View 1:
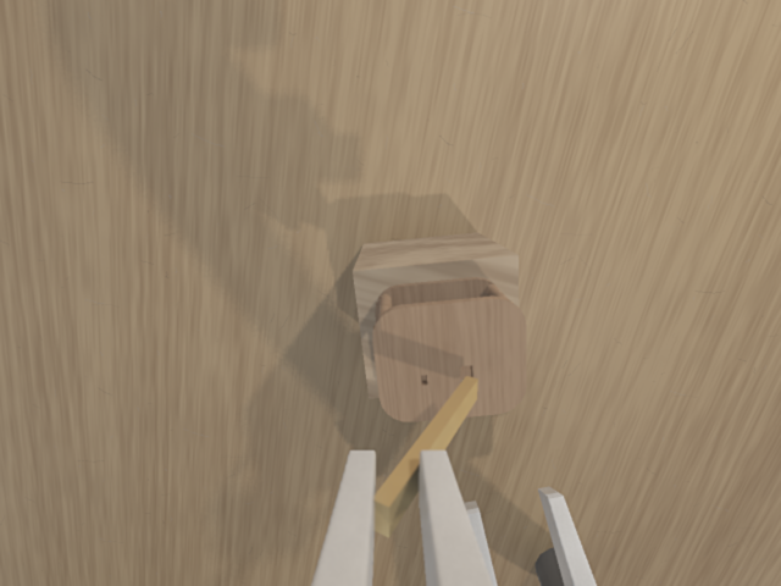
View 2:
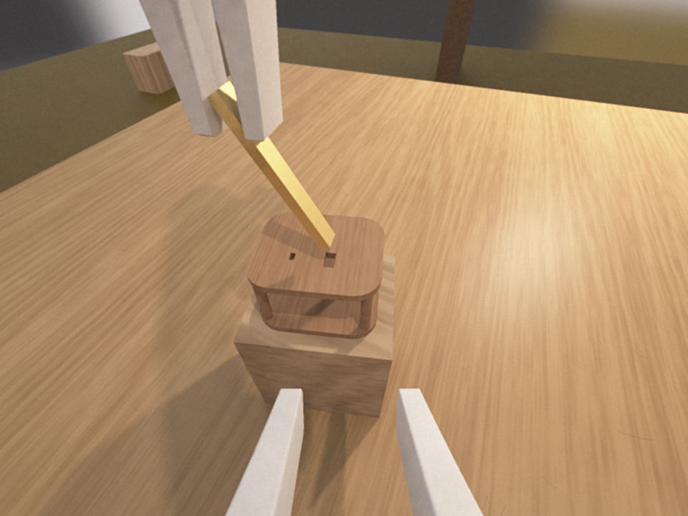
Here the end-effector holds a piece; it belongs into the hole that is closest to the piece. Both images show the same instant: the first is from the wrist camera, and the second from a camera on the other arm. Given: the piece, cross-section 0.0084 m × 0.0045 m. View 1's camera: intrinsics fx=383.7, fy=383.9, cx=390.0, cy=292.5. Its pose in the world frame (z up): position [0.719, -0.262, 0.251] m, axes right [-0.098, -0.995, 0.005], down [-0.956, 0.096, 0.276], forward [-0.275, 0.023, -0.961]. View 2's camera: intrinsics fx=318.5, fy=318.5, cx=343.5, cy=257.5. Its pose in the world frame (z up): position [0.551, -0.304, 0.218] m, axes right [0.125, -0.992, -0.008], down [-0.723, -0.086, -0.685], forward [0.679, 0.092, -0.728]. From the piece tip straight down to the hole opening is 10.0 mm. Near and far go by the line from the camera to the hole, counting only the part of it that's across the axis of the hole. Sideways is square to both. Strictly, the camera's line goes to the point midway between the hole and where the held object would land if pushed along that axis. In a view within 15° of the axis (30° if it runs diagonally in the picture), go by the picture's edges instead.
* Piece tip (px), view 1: (471,387)
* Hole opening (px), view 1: (466,376)
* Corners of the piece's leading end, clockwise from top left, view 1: (466,375), (478,378), (476,399), (465,396)
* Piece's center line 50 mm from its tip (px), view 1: (411,474)
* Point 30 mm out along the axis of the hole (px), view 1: (485,422)
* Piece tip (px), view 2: (328,241)
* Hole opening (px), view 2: (329,259)
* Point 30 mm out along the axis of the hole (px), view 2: (326,204)
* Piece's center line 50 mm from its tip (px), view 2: (250,134)
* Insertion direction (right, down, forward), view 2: [0.01, 0.69, 0.73]
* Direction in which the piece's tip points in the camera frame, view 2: [0.48, 0.68, 0.55]
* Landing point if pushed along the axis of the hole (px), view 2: (329,258)
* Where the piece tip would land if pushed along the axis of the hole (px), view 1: (466,374)
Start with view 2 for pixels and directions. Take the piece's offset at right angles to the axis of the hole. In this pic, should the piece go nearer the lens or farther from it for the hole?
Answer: Nearer
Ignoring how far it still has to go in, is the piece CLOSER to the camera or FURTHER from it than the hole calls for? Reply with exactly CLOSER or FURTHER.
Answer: FURTHER
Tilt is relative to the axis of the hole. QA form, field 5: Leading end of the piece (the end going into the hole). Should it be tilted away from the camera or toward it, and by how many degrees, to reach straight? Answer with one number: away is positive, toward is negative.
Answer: 10°
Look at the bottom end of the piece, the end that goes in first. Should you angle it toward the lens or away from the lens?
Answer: away
